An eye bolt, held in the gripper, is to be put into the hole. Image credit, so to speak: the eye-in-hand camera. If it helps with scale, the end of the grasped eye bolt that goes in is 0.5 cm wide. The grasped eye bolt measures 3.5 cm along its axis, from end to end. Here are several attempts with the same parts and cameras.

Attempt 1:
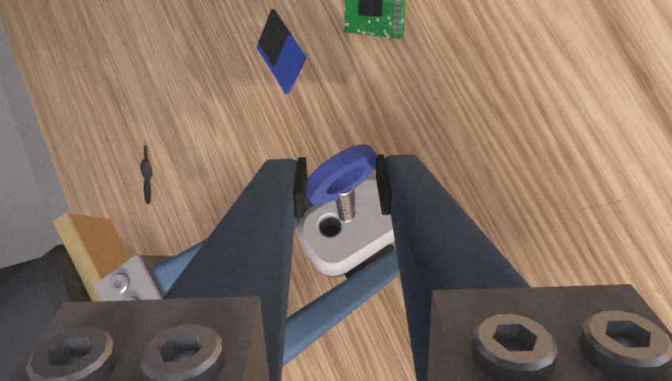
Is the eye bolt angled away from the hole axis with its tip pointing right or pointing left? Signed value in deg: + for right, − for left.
2
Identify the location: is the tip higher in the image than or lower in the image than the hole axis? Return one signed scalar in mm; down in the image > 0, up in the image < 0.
-0.4
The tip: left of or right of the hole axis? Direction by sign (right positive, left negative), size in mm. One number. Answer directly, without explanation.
4.4
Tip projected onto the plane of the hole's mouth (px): (346, 223)
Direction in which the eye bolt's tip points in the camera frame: [0.05, 0.32, 0.95]

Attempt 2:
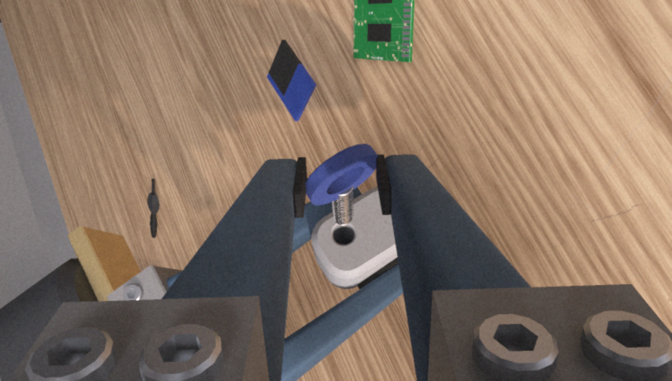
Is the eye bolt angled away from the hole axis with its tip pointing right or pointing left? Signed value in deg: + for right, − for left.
0
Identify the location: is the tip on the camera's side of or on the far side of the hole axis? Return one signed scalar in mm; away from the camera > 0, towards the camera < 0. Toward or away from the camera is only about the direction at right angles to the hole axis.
0.0
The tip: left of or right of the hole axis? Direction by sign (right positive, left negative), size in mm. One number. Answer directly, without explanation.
0.0
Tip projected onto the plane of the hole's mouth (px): (343, 233)
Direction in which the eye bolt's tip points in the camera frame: [0.02, 0.35, 0.94]

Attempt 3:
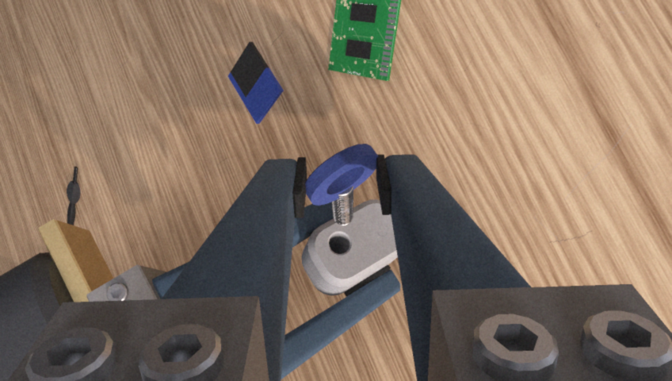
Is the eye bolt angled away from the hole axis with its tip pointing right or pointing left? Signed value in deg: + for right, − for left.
11
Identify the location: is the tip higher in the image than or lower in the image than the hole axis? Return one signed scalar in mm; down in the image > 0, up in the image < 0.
-0.7
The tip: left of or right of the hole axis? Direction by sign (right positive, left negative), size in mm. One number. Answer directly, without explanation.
-3.4
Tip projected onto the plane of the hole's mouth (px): (327, 240)
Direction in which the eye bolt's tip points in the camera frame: [0.02, 0.35, 0.94]

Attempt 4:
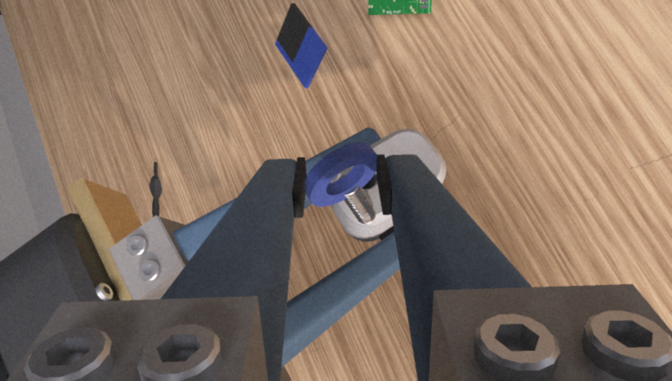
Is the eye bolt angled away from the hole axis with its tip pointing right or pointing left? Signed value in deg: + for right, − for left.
12
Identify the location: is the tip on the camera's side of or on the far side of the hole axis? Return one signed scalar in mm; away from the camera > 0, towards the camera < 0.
-10.2
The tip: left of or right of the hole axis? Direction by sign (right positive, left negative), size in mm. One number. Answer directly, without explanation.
1.0
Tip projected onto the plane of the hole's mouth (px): (366, 215)
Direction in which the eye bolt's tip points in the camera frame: [0.23, 0.34, 0.91]

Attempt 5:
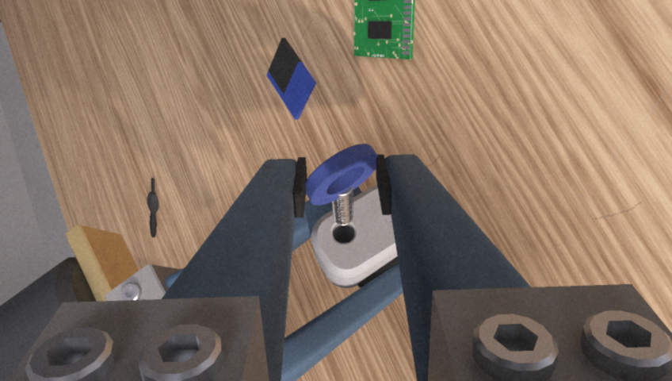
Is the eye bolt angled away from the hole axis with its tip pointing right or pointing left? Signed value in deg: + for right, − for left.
0
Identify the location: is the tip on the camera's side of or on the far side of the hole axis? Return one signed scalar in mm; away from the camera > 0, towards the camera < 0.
0.0
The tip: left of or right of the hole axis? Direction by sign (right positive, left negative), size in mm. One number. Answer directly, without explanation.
0.0
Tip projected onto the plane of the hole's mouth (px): (343, 232)
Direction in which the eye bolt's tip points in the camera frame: [0.02, 0.35, 0.94]

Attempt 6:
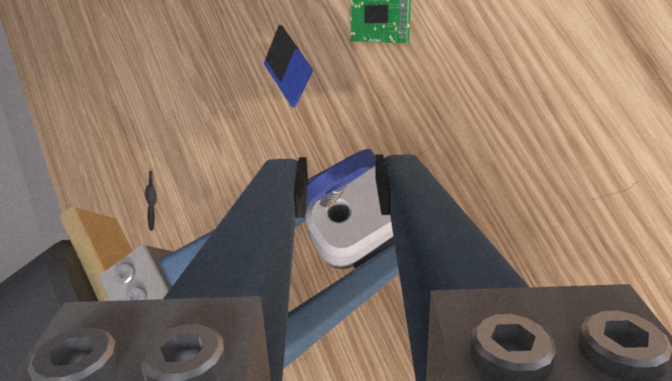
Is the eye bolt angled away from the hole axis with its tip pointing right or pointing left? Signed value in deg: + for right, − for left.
-7
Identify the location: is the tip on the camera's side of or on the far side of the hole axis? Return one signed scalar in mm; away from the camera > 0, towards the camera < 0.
-0.1
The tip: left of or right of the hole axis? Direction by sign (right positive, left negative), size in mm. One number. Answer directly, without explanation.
-2.9
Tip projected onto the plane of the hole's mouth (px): (327, 212)
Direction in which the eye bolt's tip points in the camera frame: [-0.12, 0.18, 0.98]

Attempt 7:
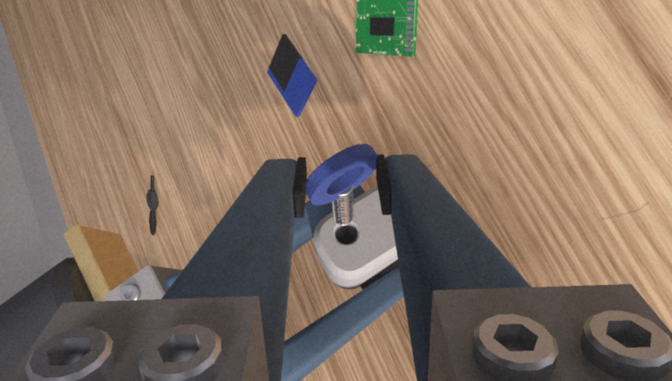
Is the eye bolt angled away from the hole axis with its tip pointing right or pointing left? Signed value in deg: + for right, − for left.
0
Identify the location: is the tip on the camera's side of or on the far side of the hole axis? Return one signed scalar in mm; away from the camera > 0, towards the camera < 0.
1.0
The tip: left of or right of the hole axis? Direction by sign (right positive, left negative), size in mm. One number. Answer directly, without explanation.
-0.7
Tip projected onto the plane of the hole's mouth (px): (343, 229)
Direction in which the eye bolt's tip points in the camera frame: [0.02, 0.35, 0.94]

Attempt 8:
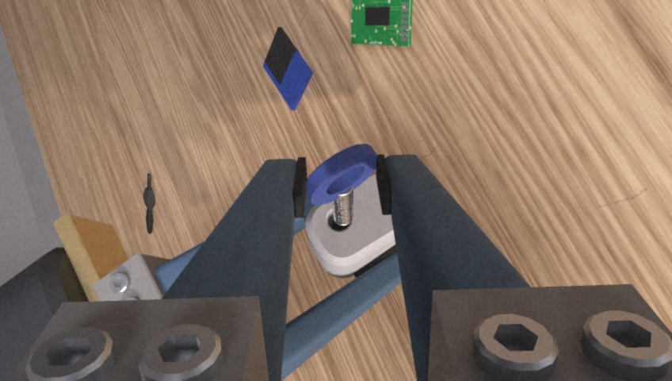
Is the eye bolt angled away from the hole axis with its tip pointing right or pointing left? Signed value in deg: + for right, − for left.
0
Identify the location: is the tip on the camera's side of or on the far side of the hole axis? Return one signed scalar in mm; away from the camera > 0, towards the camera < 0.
-1.9
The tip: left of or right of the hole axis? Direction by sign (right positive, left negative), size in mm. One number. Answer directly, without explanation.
1.1
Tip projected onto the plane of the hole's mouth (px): (343, 225)
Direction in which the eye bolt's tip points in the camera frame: [0.02, 0.35, 0.94]
